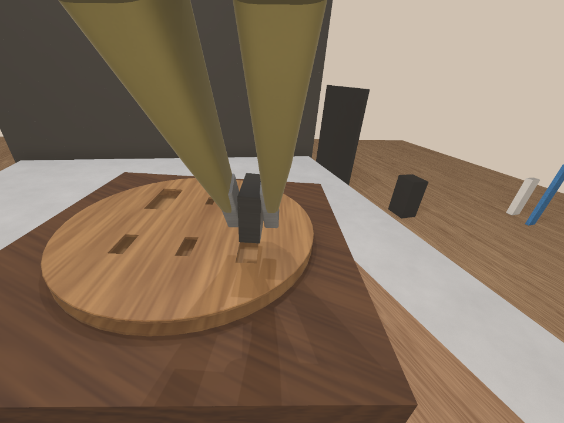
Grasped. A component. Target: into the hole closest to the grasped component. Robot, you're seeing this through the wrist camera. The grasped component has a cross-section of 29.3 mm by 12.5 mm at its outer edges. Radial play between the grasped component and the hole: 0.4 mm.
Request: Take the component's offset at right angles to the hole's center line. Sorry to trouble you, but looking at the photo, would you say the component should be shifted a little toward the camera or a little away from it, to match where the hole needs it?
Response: away
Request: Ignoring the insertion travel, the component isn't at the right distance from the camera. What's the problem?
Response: It's too close to the camera.
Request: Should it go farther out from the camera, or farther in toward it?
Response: Farther out from the camera, 2 mm.
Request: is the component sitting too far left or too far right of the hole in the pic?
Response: too far right
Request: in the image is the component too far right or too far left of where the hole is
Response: too far right
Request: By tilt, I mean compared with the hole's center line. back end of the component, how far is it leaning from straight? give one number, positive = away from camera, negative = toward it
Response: -5°
